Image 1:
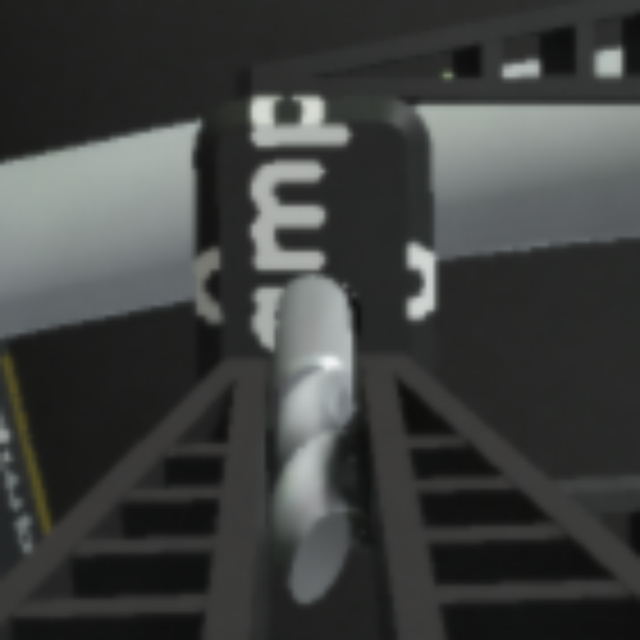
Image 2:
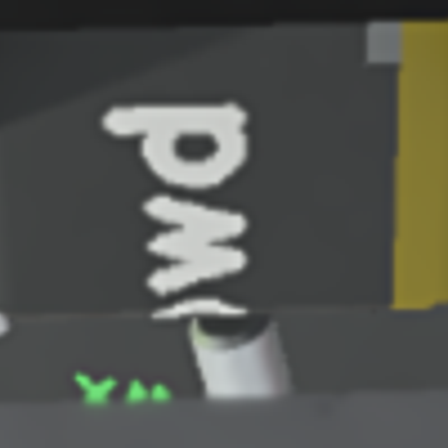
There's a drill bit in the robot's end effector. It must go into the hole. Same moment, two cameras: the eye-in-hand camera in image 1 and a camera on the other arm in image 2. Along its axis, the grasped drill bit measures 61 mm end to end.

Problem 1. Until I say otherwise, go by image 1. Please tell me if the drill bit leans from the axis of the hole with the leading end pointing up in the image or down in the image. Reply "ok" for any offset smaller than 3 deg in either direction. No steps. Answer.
up
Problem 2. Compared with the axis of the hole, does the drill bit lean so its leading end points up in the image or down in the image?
up
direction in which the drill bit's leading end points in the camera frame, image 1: [-0.03, -0.26, 0.97]
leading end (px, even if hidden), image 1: [312, 308]
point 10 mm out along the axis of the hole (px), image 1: [323, 322]
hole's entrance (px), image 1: [325, 318]
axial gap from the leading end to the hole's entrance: 7.3 mm
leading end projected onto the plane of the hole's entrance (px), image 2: [227, 238]
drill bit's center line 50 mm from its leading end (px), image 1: [318, 496]
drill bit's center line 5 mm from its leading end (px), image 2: [244, 367]
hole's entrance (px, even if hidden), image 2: [242, 247]
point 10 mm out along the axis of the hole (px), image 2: [244, 353]
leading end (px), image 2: [229, 316]
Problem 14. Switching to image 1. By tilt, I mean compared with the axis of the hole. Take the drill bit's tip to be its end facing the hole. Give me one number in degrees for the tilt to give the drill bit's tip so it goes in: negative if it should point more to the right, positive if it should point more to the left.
-2°
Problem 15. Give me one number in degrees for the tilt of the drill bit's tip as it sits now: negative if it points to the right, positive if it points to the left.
+2°
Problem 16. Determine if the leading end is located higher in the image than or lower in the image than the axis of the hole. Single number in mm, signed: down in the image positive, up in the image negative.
-1.1
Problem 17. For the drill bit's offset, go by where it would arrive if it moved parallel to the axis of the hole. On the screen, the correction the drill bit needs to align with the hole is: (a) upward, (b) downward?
(b) downward
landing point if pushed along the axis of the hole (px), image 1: [313, 306]
